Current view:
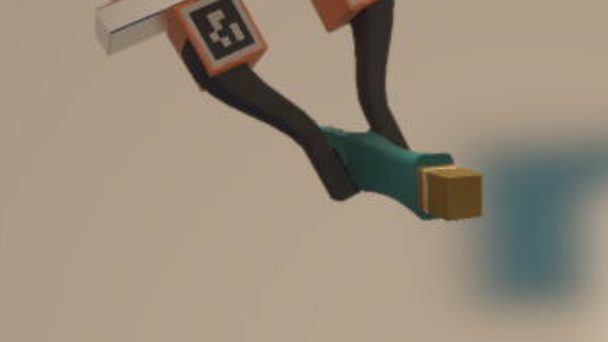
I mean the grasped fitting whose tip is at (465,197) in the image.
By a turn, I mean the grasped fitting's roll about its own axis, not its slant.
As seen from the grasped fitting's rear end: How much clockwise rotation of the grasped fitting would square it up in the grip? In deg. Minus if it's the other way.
+21
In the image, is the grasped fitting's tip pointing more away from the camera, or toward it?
toward
